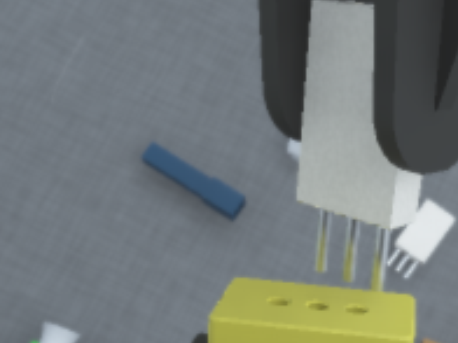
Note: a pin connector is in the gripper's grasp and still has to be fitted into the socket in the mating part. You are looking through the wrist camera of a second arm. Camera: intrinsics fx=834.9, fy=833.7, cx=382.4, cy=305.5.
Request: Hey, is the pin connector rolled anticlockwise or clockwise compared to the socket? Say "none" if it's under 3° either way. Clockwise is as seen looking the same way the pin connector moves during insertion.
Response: clockwise
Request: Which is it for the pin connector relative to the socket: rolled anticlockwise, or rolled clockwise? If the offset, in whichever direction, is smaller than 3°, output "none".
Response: clockwise
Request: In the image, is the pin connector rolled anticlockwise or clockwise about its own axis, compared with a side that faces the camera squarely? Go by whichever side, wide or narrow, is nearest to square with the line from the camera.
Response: clockwise
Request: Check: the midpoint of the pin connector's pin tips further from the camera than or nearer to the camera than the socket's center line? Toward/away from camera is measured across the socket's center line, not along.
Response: further
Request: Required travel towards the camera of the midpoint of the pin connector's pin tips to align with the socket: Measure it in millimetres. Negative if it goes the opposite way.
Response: +10.1
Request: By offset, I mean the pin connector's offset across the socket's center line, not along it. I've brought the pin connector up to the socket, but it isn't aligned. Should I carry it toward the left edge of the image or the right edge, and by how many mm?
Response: The left edge, 3.8 mm
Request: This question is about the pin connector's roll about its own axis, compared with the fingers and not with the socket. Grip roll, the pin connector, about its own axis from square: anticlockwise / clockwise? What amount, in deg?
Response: 6° anticlockwise
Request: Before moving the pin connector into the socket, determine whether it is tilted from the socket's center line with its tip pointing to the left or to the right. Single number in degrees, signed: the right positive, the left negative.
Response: -1
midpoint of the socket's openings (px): (317, 305)
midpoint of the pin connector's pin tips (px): (347, 279)
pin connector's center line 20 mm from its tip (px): (362, 139)
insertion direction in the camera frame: [-0.09, 0.93, 0.37]
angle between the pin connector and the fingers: 3°
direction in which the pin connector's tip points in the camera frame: [-0.11, 0.93, 0.36]
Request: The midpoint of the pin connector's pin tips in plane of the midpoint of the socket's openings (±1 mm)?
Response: yes
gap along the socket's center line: 0.2 mm
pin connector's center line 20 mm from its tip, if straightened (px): (359, 139)
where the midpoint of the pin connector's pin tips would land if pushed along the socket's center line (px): (347, 280)
